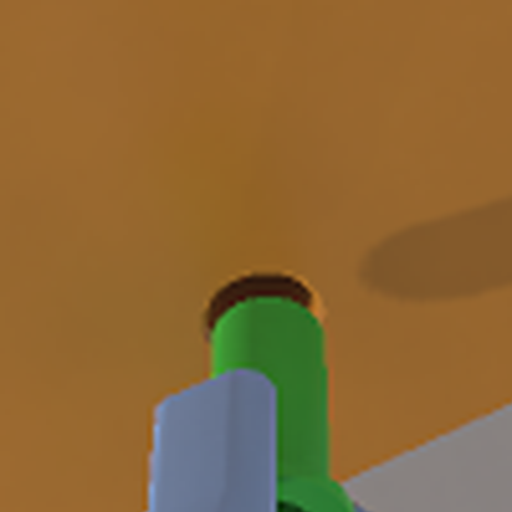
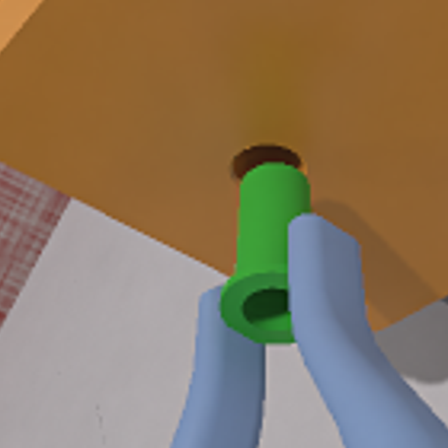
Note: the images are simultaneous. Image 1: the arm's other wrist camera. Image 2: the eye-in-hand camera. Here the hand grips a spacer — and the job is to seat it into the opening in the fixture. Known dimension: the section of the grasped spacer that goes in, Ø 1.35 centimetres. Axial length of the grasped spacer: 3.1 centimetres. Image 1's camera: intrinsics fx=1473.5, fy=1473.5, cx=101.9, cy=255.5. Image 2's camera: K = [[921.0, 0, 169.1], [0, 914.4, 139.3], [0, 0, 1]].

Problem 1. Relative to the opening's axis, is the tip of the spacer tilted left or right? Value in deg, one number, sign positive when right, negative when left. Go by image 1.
8

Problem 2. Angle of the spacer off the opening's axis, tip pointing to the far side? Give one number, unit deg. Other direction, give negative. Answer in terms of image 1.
4

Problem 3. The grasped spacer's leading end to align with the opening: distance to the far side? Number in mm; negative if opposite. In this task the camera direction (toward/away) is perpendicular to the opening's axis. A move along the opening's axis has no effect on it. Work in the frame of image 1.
1.6

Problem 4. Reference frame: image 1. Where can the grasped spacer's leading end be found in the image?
[268, 339]

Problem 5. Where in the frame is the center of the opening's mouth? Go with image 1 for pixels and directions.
[262, 318]

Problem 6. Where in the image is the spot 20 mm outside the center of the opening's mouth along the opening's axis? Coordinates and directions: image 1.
[286, 438]

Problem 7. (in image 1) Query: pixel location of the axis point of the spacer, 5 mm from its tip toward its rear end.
[268, 367]

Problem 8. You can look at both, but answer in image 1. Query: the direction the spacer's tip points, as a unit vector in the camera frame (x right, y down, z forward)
[0.09, -0.62, 0.78]

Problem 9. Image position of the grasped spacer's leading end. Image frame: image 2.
[275, 189]

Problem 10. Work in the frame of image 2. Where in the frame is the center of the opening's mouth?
[267, 170]

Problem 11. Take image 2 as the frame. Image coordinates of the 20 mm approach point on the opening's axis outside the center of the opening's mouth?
[266, 252]

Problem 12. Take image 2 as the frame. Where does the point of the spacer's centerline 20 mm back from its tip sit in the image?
[274, 264]

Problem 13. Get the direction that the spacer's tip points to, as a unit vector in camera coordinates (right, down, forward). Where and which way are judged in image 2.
[0.10, -0.62, 0.78]

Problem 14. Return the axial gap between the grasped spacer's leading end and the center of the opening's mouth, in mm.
5.4

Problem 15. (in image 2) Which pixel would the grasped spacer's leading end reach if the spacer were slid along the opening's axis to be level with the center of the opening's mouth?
[275, 169]

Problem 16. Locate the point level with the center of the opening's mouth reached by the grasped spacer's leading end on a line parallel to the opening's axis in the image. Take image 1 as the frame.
[262, 309]
